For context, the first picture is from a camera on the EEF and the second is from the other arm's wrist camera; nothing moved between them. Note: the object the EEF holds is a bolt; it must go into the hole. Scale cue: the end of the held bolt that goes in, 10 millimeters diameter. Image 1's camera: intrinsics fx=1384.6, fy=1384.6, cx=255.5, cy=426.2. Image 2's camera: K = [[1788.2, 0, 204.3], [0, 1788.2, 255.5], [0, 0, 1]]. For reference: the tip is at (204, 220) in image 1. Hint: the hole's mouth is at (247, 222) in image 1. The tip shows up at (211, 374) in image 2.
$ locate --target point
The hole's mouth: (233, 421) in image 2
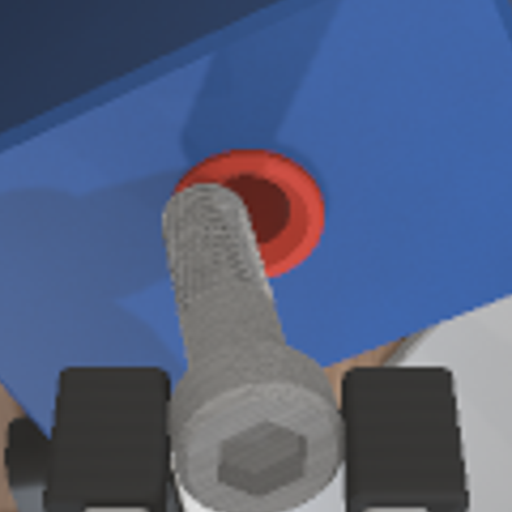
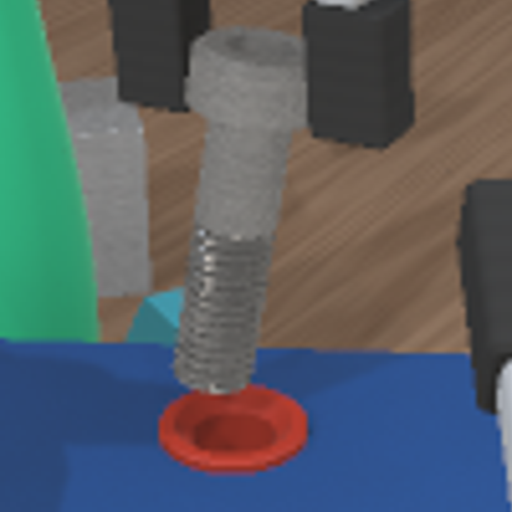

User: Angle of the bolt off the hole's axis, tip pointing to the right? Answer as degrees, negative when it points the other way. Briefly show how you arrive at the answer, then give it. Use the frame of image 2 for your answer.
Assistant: Tip at (211, 374)
30 mm back along its center line: (247, 146)
If it were straight, that would be at (205, 147)
The difference has a component of 41.4 px to the right
At about 8.79 px/mm, that's 41.4 / 8.79 = 4.7 mm
Its back end leans asin(4.7 / 30) = 9° that way, so its tip points to the left
Answer: -9
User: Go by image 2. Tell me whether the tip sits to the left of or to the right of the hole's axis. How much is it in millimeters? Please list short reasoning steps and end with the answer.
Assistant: Tip at (211, 374), hole at (233, 421)
Gap along the axis ≈ 3.4 mm
Pushed straight in, it lands at (212, 399)
Its miss has a component of 20.2 px to the left
Scale that way ≈ 8.29 px/mm
Offset = 20.2 / 8.29 = 2.4 mm
Answer: 2.4 mm left
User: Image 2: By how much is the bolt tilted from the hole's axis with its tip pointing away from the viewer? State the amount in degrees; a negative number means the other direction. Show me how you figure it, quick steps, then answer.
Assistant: If it were straight, the bolt would be seen about 59° from end-on
It's seen about 62° from end-on
Its back end leans 62 - 59 = 3° away from the viewer, so its tip points toward the viewer
Answer: -3
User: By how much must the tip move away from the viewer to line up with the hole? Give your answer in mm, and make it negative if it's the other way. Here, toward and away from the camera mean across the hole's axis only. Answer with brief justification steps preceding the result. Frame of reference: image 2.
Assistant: Image 2: tip at (211, 374), hole at (233, 421)
Image 1: tip at (204, 220), hole at (247, 222)
Let g be the gap along the axis, d the offset away from image 2's camera, and s the offset to the right in image 2
s ≈ -2.4 mm
In image 2 it looks 5.6 mm out along the axis: 0.84 g + 0.54 d = 5.6
In image 1 it looks -0.5 mm out along the axis: 0.6 g - 0.69 d - 0.41 s = -0.5
Solving: g = 3.4 mm, d = 5.1 mm
Answer: -5.1
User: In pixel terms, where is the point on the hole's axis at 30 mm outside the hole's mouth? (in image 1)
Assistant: (257, 405)
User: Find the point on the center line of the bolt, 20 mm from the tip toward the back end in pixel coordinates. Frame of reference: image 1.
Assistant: (228, 320)
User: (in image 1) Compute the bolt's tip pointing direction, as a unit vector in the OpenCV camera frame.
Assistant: [-0.15, -0.62, 0.77]
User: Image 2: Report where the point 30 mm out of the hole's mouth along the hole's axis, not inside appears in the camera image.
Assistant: (228, 193)
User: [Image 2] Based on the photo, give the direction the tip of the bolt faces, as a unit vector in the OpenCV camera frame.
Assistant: [-0.13, 0.90, 0.42]
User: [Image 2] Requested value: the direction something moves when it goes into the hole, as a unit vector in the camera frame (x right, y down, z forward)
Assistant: [0.02, 0.89, 0.46]
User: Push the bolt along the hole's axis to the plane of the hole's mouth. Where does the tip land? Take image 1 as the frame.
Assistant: (204, 202)
